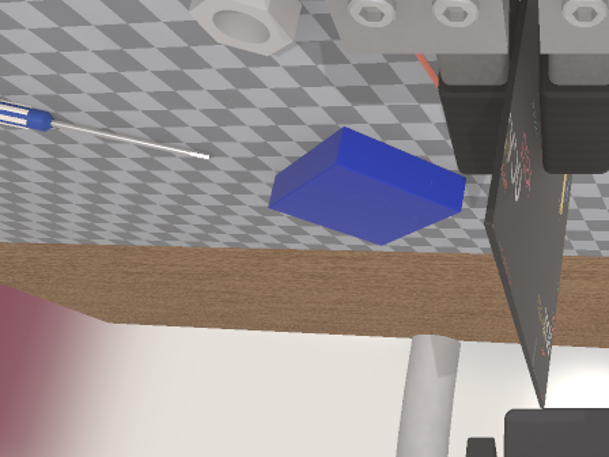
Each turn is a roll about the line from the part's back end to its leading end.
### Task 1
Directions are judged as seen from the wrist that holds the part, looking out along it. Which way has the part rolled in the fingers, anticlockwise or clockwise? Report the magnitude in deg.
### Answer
clockwise, 7°
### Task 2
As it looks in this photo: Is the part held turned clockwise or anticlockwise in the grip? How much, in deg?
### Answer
clockwise, 7°
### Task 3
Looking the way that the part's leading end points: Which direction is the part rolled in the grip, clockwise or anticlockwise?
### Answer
clockwise
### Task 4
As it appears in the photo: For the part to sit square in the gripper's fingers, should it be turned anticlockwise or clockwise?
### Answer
anticlockwise
